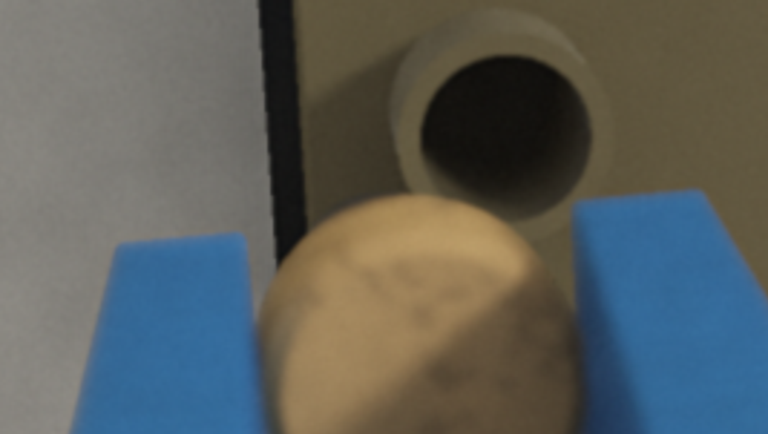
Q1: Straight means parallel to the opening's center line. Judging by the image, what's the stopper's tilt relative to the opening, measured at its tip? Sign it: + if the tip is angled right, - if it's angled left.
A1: -3°
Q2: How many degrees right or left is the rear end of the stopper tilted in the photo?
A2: 3° right.
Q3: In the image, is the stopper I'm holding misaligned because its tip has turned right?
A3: No
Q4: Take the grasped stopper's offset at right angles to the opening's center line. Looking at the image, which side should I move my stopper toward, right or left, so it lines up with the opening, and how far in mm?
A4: Right, 10.5 mm
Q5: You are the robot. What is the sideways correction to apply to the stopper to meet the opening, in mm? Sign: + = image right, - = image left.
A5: +10.5 mm
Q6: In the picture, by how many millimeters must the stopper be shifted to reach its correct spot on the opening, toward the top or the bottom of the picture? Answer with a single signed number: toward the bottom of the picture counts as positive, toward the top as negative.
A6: -0.6 mm
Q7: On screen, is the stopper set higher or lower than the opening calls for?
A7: lower
